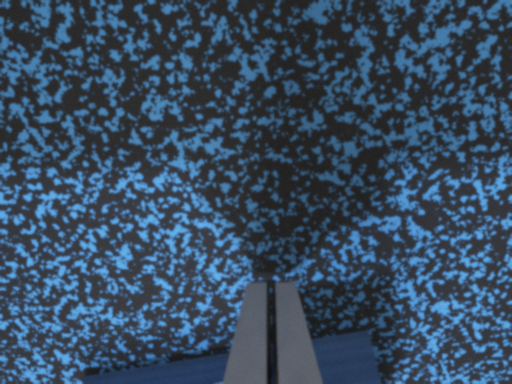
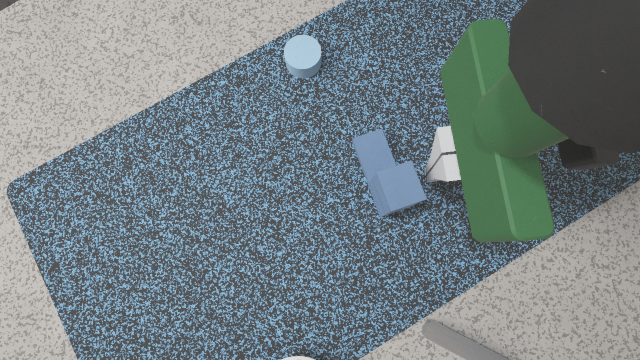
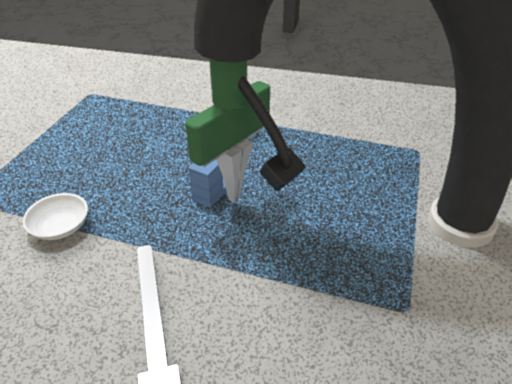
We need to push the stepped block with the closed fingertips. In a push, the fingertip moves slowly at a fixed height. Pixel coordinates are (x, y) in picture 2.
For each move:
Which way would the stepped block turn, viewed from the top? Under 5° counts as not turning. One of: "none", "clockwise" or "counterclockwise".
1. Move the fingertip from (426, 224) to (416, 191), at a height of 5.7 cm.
counterclockwise
